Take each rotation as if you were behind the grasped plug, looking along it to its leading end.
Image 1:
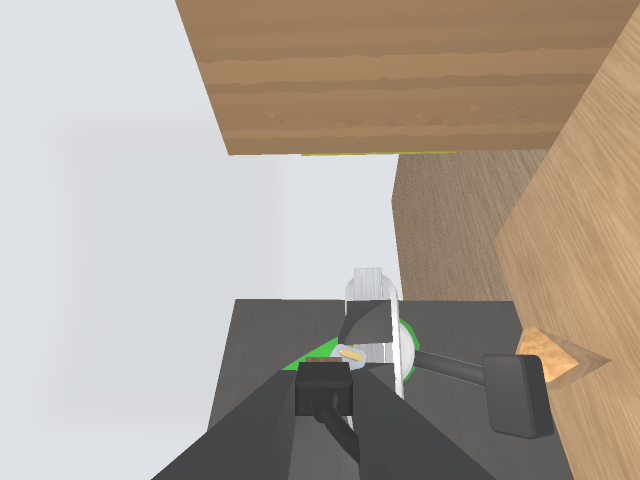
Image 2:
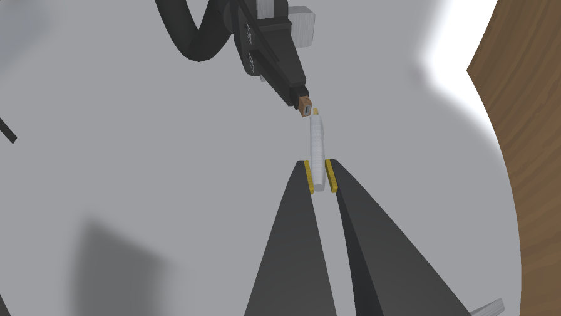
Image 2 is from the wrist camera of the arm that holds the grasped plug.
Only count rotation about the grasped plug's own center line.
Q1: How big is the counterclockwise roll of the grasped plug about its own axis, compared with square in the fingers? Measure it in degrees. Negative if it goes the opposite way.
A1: 18
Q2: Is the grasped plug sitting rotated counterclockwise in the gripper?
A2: yes
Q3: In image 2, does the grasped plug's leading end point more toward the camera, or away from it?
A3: away
